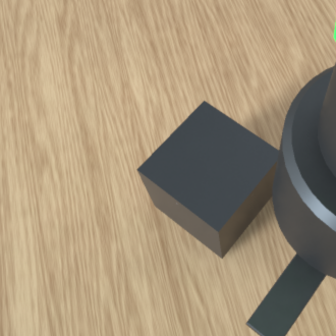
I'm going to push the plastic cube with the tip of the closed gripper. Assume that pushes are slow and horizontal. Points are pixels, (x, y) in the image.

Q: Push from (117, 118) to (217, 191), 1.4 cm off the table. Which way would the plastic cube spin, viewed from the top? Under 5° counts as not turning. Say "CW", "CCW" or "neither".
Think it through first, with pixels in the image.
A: In the image, it goes mostly right.
The center of mass is at (213, 181). Projected to the push's height, it's at (214, 189).
The push's line passes through the center of mass.
Pushing right, through the center of mass, slides it with almost no turn.
Answer: neither
